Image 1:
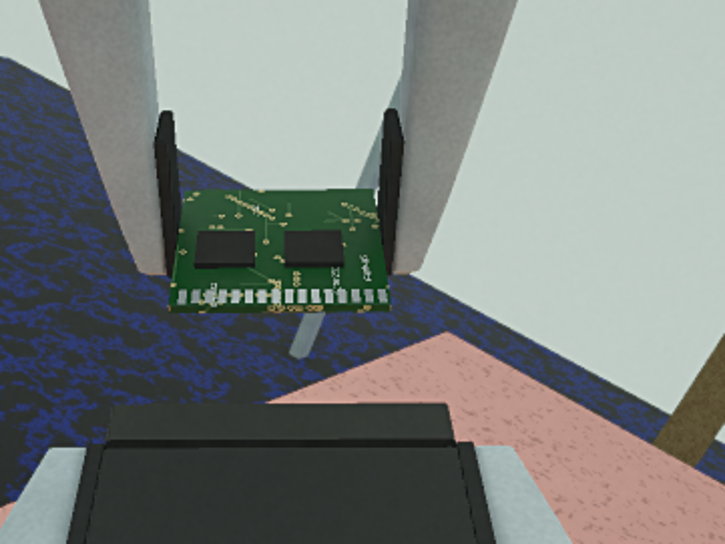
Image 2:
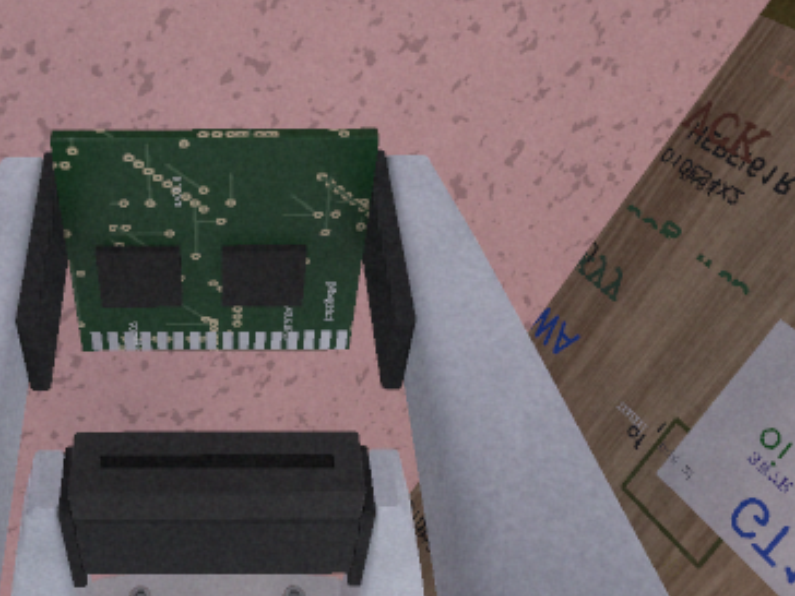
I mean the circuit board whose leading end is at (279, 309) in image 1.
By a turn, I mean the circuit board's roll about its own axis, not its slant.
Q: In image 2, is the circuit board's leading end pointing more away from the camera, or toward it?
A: away
